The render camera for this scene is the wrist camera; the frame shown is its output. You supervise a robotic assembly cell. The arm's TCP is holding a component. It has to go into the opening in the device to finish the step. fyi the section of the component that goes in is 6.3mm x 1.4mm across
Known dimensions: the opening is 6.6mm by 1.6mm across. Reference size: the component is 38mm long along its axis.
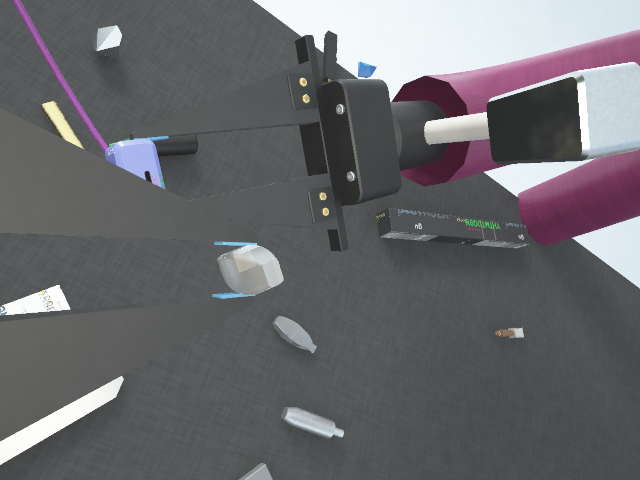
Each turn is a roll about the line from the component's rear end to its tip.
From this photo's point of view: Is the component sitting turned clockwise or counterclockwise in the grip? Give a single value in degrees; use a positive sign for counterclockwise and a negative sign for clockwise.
21
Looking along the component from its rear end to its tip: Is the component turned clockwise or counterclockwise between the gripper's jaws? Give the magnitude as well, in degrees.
counterclockwise, 21 degrees
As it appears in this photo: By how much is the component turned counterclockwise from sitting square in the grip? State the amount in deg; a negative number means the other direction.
21
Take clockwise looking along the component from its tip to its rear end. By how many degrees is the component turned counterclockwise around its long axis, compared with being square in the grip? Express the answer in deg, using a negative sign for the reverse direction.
-21
